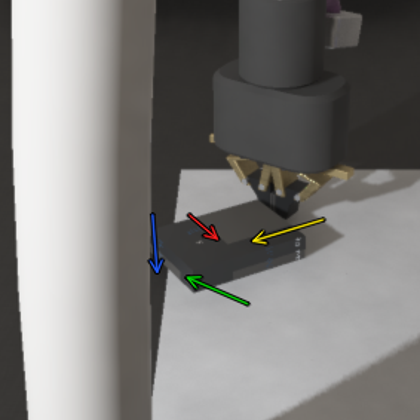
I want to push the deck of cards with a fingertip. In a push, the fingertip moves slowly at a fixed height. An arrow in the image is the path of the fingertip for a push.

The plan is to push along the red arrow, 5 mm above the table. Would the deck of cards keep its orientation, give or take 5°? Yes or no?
Yes
